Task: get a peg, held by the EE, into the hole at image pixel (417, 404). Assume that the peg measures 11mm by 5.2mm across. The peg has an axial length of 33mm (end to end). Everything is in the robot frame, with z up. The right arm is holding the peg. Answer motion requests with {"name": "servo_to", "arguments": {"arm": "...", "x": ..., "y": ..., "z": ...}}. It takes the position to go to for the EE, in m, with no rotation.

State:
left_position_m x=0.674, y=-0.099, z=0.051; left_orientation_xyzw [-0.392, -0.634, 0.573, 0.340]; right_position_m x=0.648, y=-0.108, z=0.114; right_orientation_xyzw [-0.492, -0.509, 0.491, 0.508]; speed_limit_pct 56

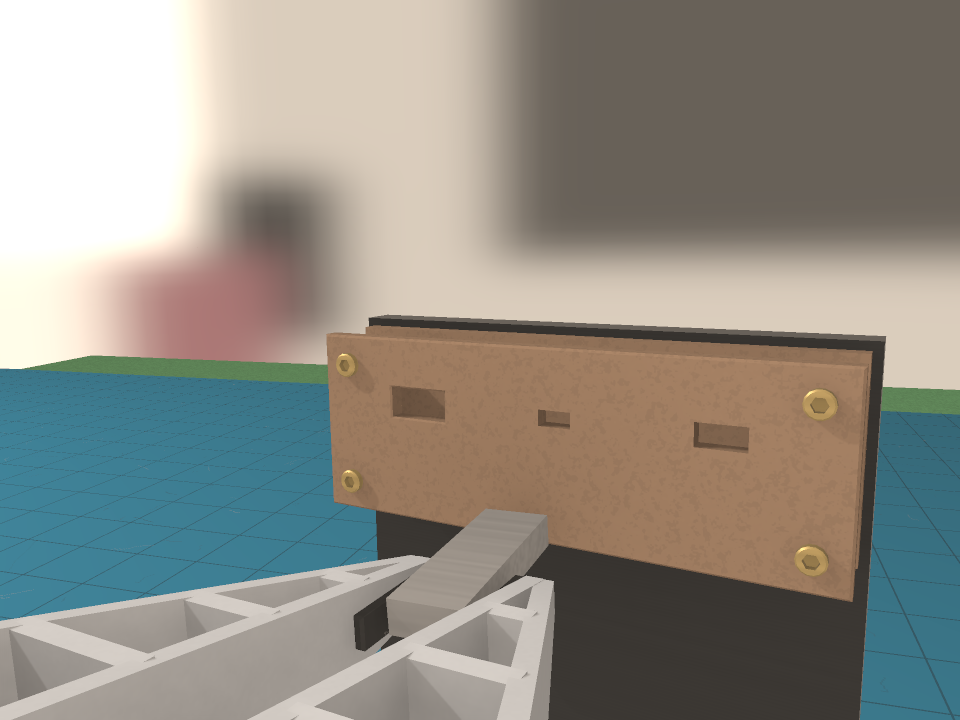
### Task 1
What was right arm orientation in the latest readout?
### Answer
[-0.492, -0.509, 0.491, 0.508]
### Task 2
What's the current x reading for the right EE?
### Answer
0.648 m
